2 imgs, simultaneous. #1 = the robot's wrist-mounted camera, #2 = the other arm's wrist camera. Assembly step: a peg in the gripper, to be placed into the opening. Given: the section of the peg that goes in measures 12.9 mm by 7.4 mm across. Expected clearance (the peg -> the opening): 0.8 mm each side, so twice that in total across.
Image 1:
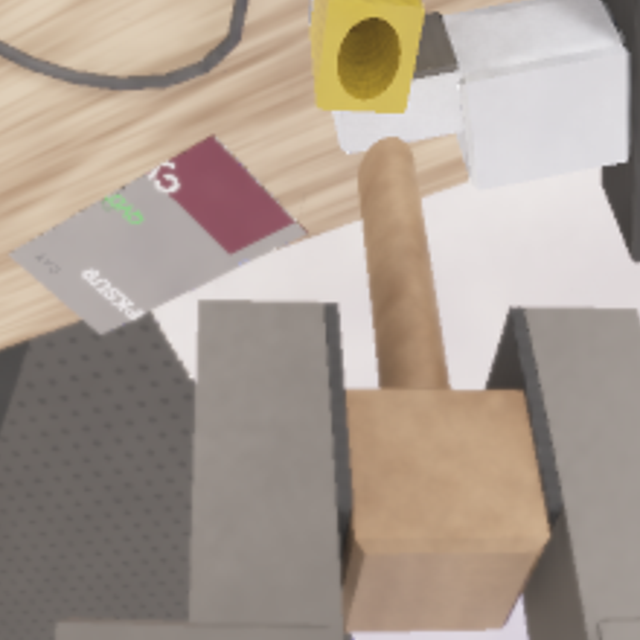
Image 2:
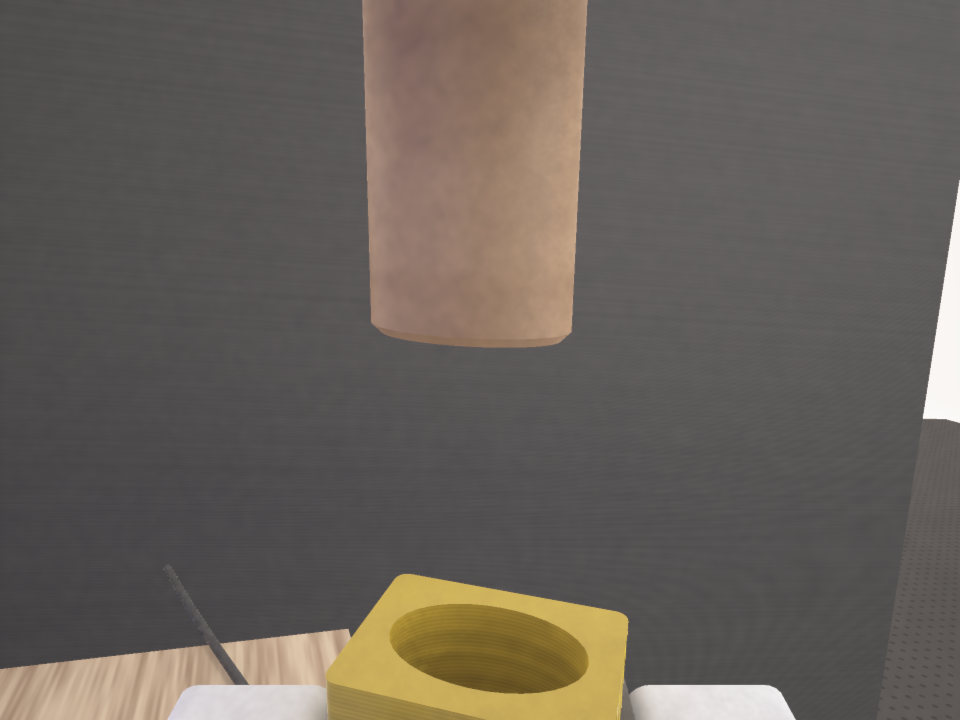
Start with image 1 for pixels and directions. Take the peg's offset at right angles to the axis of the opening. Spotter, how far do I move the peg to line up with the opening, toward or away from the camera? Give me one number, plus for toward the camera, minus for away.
+1.6 mm
